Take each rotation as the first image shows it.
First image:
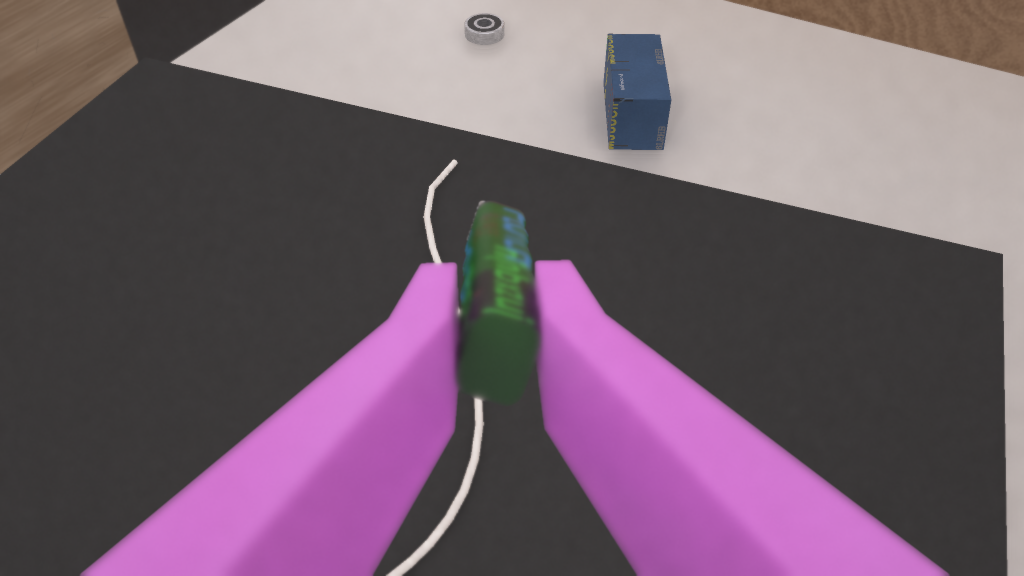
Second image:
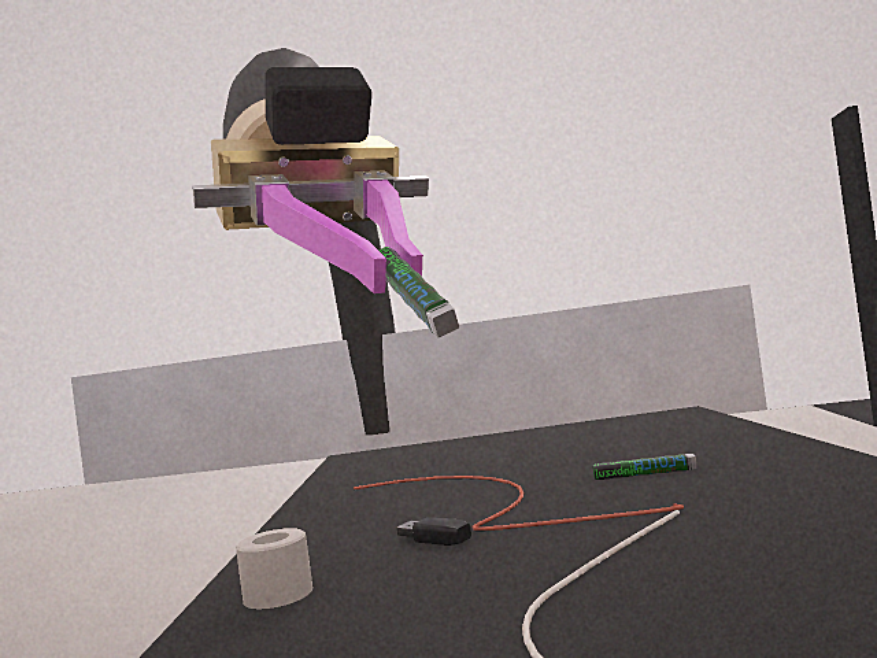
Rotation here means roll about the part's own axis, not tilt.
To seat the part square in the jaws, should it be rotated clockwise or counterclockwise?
Counterclockwise
